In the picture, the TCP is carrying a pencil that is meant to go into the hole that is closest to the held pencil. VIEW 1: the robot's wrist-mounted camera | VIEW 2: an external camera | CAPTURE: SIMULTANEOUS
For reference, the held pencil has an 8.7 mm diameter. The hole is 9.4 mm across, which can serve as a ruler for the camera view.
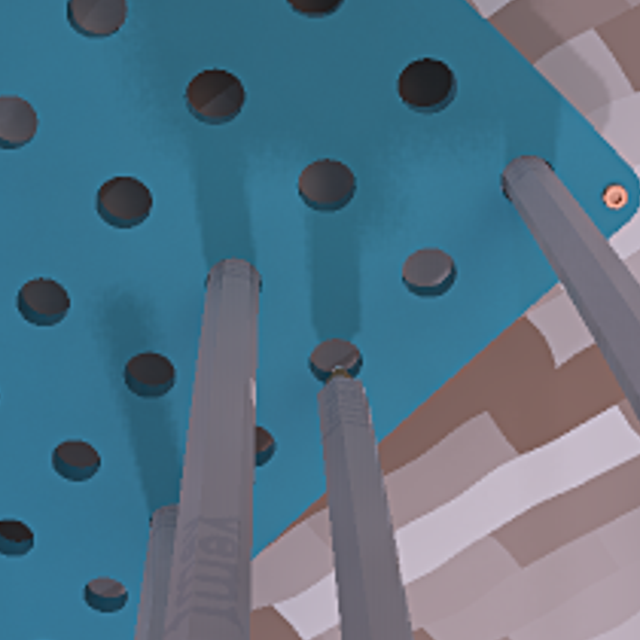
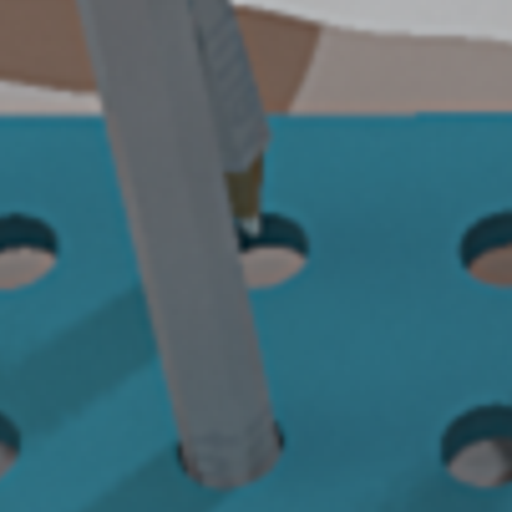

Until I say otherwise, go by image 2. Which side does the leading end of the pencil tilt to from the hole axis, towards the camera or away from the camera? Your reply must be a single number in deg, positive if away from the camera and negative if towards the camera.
+1.5
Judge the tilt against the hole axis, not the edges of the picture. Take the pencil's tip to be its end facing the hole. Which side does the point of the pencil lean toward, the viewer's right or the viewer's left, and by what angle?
The viewer's right, 3.9°
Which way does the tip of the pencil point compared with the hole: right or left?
Right
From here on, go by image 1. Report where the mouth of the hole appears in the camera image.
(335, 362)
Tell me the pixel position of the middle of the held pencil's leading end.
(338, 367)
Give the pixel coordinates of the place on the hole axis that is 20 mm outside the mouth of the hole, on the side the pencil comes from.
(341, 417)
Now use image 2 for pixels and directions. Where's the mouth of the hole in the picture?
(258, 249)
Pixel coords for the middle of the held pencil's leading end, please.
(253, 232)
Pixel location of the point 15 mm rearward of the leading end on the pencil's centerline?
(220, 128)
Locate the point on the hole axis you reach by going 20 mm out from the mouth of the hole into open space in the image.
(229, 102)
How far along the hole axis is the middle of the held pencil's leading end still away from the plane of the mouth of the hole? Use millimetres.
2 mm
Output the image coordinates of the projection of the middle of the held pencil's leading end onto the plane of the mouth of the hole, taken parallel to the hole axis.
(256, 248)
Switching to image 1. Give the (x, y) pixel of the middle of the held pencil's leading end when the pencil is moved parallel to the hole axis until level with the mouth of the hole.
(337, 362)
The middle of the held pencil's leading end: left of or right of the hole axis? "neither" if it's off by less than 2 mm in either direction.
neither
